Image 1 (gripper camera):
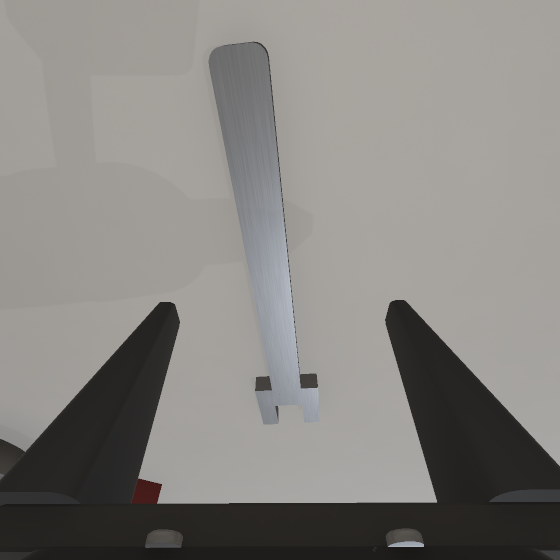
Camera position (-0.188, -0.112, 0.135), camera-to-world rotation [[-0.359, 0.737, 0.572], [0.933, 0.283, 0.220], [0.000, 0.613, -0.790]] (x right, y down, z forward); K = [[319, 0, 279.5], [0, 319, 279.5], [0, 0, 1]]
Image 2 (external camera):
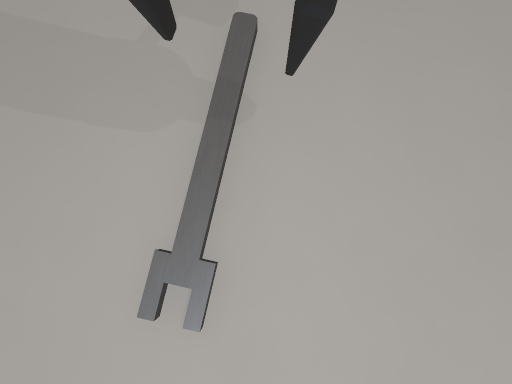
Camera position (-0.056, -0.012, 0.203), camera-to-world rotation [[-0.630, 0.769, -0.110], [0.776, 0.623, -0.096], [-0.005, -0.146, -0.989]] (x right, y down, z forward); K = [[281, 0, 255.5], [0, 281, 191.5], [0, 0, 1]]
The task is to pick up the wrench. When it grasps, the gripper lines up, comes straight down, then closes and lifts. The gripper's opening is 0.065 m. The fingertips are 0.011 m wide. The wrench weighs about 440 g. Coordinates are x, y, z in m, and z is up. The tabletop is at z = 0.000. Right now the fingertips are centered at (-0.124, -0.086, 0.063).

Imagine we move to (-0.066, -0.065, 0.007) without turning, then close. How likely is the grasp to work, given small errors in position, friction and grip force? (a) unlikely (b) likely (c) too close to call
b
